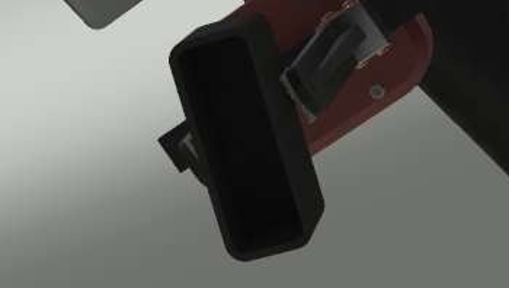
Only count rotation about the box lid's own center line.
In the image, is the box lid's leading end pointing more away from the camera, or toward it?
Toward
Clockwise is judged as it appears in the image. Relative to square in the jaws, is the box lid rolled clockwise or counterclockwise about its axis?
Clockwise
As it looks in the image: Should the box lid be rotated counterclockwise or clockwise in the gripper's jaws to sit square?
Counterclockwise
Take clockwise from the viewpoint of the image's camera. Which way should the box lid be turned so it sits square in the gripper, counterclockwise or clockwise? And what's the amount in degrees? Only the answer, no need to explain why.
Counterclockwise, 18°
